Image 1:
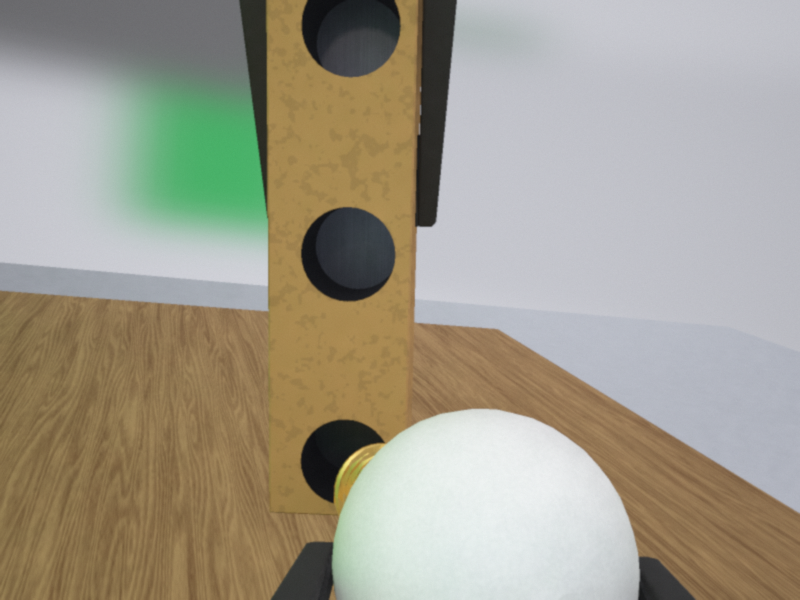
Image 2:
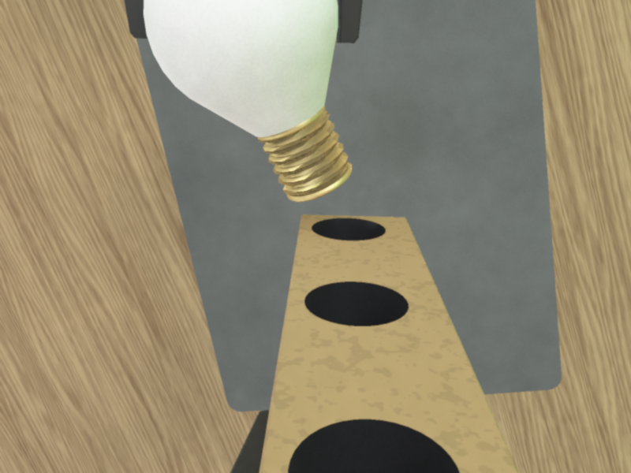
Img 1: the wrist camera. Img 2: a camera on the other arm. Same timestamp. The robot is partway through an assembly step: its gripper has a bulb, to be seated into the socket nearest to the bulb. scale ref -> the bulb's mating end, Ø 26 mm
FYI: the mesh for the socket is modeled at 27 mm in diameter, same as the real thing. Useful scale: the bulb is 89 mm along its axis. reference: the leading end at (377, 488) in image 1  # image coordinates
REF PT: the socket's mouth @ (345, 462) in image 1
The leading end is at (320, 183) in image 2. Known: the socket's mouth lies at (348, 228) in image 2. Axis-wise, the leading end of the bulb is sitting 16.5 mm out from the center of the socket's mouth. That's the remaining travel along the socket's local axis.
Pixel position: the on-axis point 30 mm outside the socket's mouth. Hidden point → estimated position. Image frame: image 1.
(331, 507)
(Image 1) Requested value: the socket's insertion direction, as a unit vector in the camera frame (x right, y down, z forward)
[0.05, -0.16, 0.99]
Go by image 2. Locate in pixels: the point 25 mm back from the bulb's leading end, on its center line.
(290, 120)
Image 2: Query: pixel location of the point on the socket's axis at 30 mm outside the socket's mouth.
(352, 146)
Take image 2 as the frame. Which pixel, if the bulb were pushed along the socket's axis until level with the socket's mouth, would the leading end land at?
(319, 227)
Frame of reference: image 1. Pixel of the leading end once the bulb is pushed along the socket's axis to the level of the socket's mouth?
(381, 465)
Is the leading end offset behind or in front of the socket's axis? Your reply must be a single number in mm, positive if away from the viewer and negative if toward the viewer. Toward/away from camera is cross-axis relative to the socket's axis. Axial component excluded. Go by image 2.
0.2
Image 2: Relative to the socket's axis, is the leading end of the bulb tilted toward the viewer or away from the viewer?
Away
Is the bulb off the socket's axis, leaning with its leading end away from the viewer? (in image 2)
Yes
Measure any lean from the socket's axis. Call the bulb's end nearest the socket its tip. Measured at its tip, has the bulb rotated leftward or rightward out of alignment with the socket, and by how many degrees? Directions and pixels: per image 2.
Rightward, 24.4°
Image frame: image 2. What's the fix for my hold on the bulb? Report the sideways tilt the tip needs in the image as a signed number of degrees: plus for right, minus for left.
-24.4°
